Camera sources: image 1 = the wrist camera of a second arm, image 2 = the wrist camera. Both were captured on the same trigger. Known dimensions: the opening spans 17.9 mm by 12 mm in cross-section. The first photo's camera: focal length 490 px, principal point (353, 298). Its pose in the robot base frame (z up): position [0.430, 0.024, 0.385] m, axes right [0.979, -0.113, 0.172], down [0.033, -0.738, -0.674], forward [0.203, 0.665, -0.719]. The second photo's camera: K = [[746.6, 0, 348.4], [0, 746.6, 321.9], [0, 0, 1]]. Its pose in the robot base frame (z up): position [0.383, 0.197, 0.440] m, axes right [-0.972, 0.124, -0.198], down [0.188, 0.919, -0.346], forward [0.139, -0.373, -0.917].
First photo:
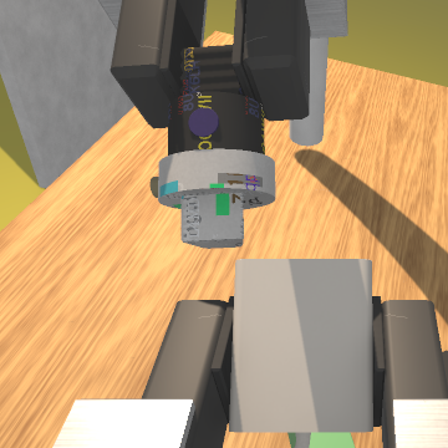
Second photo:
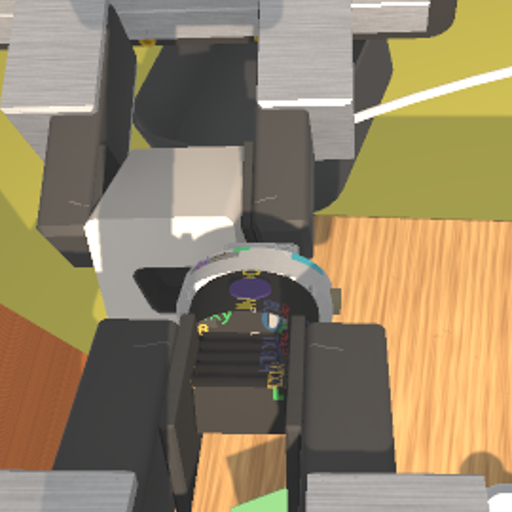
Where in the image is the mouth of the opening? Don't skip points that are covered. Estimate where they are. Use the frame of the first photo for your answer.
(305, 275)
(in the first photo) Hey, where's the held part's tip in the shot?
(217, 244)
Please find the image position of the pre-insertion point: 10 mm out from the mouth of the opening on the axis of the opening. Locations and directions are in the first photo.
(306, 240)
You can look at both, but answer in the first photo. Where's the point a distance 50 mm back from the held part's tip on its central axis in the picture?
(216, 61)
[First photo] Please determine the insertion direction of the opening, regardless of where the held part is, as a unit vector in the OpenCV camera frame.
[0.00, 0.99, -0.16]
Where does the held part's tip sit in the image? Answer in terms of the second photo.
(262, 262)
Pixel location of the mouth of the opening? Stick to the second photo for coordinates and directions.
(176, 290)
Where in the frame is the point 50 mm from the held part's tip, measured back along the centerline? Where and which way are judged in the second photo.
(241, 405)
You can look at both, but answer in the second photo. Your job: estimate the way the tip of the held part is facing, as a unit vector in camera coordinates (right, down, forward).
[-0.03, -0.53, 0.85]
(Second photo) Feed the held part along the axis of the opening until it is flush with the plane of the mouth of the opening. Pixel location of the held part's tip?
(265, 249)
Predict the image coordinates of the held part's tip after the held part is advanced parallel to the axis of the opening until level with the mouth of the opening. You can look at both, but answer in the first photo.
(216, 266)
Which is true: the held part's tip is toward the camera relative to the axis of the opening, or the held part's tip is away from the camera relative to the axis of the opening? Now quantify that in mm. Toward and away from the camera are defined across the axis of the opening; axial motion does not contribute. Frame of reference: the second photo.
Toward, 17.6 mm
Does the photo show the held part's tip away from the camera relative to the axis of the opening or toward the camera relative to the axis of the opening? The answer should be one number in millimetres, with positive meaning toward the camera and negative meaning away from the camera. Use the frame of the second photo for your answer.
+17.6
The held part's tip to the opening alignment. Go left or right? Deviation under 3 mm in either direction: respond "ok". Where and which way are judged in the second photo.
Left
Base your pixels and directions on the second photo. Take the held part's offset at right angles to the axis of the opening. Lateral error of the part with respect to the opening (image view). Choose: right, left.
Right
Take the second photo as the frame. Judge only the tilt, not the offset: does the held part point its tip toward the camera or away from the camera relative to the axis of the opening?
Away
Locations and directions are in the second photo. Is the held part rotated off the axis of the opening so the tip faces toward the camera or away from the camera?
Away
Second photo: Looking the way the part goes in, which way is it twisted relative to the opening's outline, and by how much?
Clockwise, 4°
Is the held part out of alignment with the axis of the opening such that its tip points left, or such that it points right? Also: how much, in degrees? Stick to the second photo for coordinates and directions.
Left, 1°
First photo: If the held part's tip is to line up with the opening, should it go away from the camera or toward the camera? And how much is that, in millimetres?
Away, 6.5 mm
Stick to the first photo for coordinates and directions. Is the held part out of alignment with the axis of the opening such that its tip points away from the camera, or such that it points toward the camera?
Away
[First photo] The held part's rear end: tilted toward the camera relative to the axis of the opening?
Yes
